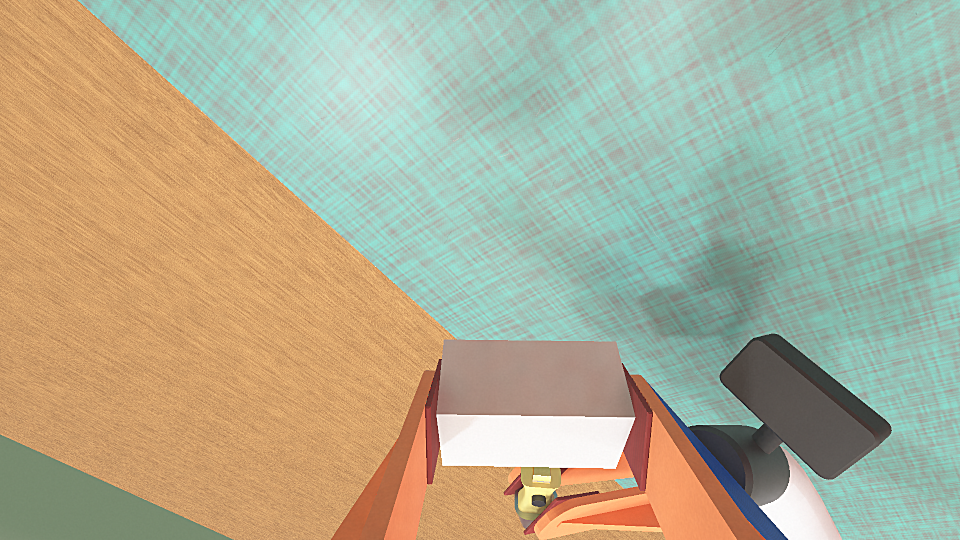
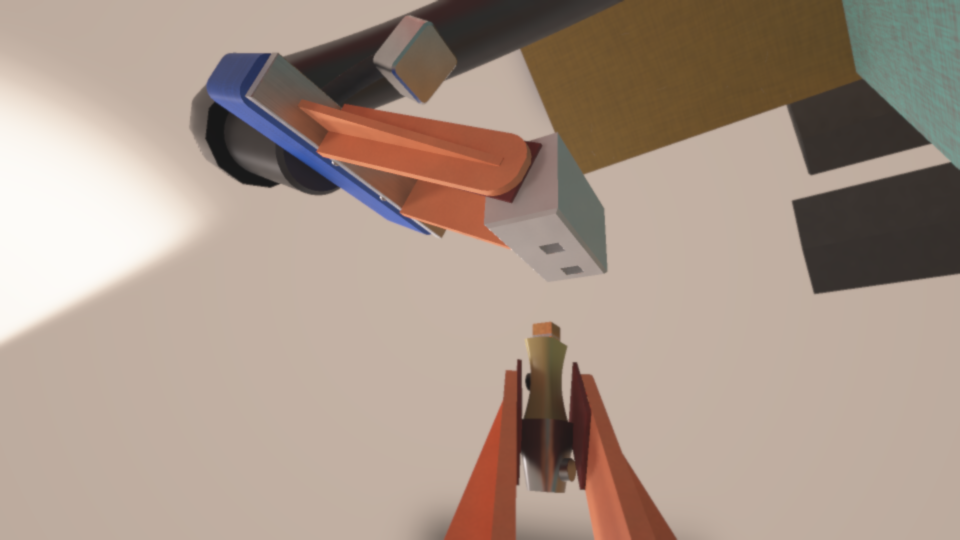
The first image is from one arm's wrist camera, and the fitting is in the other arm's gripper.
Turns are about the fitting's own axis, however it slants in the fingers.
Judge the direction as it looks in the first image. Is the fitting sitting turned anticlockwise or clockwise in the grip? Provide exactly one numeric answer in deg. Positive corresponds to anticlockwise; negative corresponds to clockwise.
-31
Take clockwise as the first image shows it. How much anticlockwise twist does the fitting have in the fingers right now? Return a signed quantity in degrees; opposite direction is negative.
-31
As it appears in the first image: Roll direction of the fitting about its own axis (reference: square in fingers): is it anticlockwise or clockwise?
Clockwise
